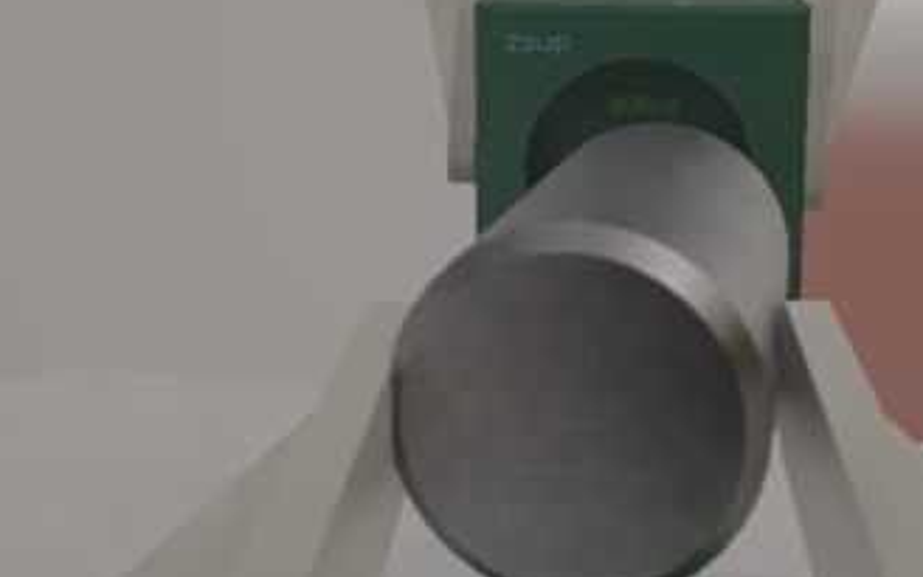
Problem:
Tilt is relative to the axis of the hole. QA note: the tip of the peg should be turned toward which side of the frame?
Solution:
Left
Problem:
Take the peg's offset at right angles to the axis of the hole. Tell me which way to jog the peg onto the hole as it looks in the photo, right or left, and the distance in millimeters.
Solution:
Left, 1.8 millimeters
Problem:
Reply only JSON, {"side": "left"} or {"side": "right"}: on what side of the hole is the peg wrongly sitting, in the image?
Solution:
{"side": "right"}
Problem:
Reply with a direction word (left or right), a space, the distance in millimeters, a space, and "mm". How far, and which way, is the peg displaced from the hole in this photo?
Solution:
right 1.8 mm
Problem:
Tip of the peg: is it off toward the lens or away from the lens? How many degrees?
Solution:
Away from the lens, 5.7°
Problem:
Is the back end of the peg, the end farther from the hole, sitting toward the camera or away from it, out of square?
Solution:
Toward the camera
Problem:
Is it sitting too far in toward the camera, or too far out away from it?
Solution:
Too far out away from it
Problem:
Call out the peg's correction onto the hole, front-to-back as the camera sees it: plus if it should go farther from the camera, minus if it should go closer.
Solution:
-1.9 mm
